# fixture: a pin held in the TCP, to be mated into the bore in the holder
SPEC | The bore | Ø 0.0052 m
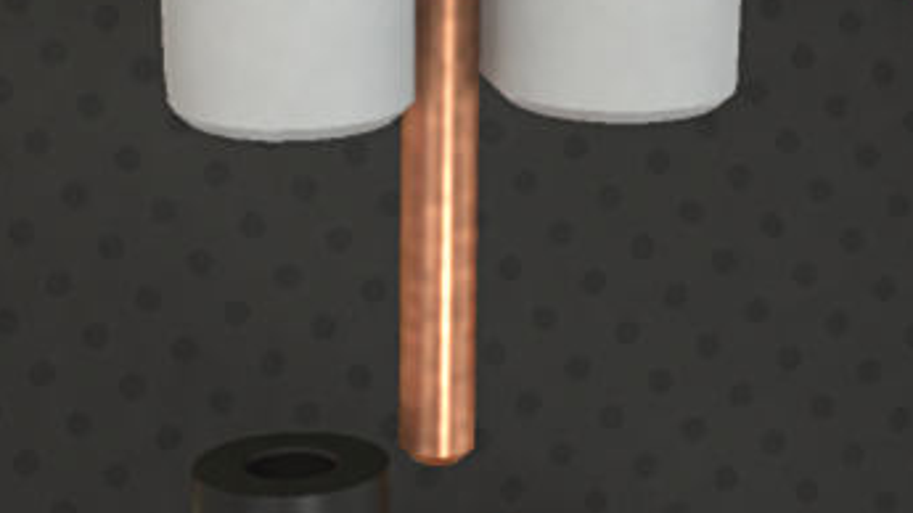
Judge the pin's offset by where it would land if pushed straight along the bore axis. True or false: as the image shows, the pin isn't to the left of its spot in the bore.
True
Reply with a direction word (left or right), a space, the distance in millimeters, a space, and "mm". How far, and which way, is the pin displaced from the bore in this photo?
right 8 mm
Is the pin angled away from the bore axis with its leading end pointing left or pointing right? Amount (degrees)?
Left, 2°
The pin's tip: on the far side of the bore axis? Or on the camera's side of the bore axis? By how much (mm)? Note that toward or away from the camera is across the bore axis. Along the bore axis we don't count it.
0 mm
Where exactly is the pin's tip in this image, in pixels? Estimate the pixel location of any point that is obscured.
(435,456)
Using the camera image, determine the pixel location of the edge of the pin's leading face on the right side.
(460,456)
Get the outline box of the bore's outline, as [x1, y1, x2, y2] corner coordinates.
[246, 448, 336, 477]
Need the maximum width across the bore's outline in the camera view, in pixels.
90 px
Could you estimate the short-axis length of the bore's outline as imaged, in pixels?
30 px
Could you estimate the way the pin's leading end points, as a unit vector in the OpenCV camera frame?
[0.00, 0.99, 0.10]
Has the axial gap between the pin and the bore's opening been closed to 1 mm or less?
Yes
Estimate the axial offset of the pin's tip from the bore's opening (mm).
0 mm
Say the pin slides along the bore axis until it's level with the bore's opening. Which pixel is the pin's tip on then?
(436,460)
